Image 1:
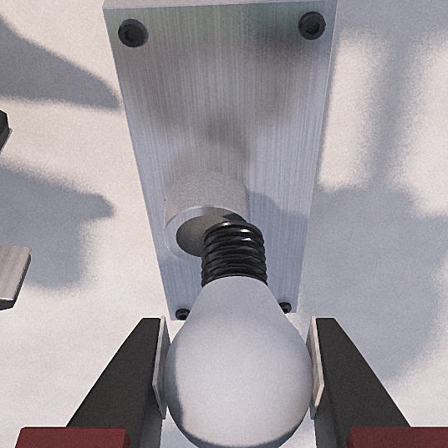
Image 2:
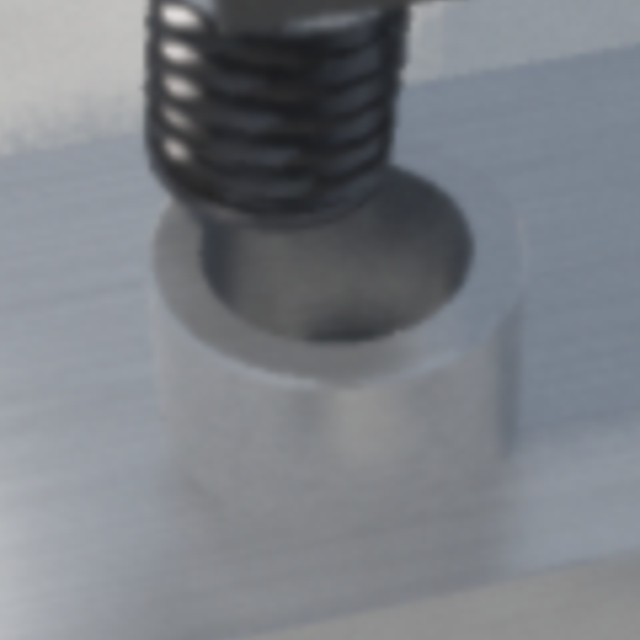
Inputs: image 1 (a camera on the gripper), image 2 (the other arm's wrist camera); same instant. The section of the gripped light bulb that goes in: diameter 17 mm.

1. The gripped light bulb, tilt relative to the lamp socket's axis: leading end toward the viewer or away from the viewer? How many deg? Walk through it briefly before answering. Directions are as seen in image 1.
Leading end at [232, 237]
50 mm back along its center line: [240, 440]
If it were straight, that would be at [247, 433]
The difference has a component of 8.8 px away from the viewer
At about 1.8 px/mm, that's 8.8 / 1.8 = 4.9 mm
Its tail end leans asin(4.9 / 50) = 6° that way, so its leading end points toward the viewer
So: Toward, 6 degrees
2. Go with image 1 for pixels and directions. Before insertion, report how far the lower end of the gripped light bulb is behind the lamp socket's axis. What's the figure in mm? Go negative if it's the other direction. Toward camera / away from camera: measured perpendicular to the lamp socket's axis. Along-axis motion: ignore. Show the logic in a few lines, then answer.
Image 1: leading end at [232, 237], lamp socket at [208, 237]
Image 2: leading end at [267, 153], lamp socket at [335, 246]
Let g be the gap along the axis, d the offset away from image 1's camera, and s the offset to the right in image 1
s ≈ 6.7 mm
In image 1 it looks 0.2 mm out along the axis: 0.75 g + 0.66 d - 0.02 s = 0.2
In image 2 it looks -4.4 mm across the axis (right is positive): 0.98 d - 0.22 s = -4.4
Solving: g = 3.1 mm, d = -3.0 mm
So: -3.0
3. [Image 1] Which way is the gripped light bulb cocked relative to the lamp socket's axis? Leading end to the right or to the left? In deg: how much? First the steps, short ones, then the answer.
Leading end at [232, 237]
50 mm back along its center line: [240, 440]
If it were straight, that would be at [247, 433]
The difference has a component of 6.1 px to the left
At about 5.07 px/mm, that's 6.1 / 5.07 = 1.2 mm
Its tail end leans asin(1.2 / 50) = 1° that way, so its leading end points to the right
So: Right, 1 degree
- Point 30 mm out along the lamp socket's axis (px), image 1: [210, 334]
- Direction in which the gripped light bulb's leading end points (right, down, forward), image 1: [-0.04, -0.76, 0.64]
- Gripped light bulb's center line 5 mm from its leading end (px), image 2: [271, 94]
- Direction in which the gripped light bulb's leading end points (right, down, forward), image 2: [-0.06, 0.74, 0.67]
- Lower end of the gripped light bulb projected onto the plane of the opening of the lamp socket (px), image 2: [268, 188]
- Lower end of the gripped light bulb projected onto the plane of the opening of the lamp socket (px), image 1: [232, 228]
